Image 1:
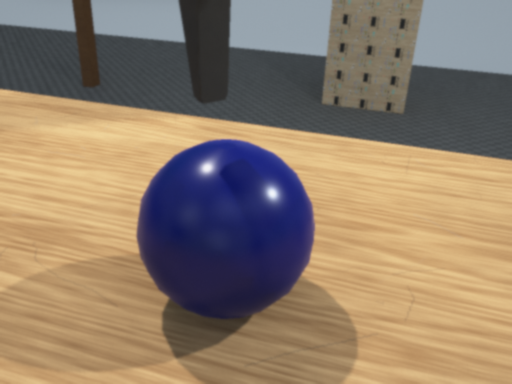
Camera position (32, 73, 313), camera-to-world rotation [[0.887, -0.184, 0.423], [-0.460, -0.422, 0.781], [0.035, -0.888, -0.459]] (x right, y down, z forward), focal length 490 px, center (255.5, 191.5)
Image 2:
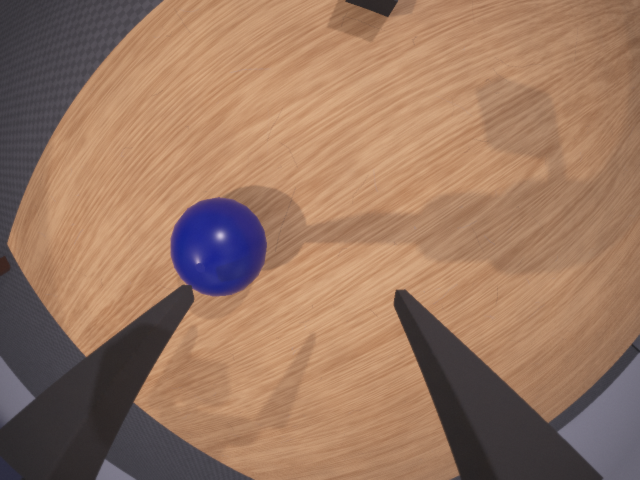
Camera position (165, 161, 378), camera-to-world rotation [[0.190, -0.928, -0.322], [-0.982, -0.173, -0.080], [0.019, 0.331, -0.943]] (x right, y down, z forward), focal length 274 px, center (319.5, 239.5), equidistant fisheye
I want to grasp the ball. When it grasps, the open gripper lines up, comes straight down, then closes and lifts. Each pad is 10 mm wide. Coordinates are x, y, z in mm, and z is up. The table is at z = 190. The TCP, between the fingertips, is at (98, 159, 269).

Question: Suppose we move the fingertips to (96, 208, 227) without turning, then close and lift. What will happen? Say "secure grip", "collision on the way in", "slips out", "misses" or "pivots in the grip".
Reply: secure grip
